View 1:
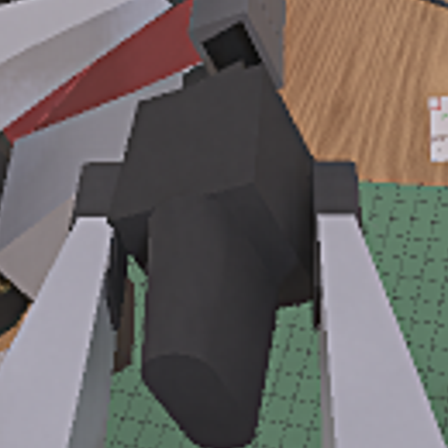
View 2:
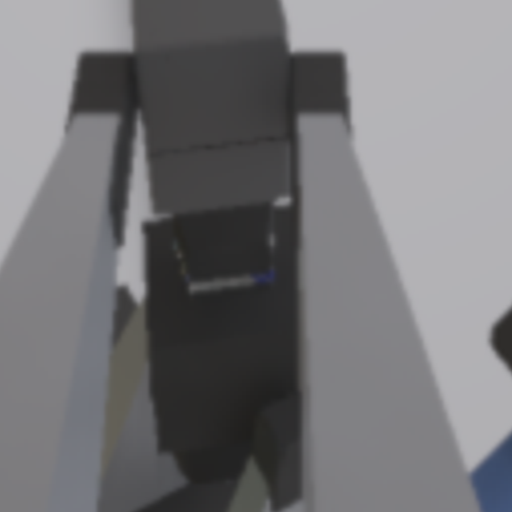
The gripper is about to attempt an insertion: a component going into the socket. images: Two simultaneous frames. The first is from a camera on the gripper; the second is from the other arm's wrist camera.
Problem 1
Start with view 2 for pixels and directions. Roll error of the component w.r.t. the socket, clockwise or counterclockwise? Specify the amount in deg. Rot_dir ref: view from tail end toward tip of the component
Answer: 0°
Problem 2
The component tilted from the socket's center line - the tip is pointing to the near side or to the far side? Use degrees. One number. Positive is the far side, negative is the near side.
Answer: +2
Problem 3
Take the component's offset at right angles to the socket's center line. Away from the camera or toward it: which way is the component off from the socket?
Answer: away
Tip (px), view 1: (237, 97)
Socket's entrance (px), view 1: (236, 60)
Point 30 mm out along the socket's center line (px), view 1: (221, 206)
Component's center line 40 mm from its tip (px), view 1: (206, 348)
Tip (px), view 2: (225, 222)
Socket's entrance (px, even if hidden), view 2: (218, 172)
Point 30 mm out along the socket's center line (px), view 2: (228, 335)
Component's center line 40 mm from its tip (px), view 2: (235, 424)
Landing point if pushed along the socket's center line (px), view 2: (222, 164)
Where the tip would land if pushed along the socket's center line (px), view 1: (240, 55)
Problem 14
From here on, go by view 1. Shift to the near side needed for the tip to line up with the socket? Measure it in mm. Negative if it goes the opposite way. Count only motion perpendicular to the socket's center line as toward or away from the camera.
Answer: -1
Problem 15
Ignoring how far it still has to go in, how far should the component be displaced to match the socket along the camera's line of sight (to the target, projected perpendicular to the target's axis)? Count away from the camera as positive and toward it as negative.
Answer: +1 mm
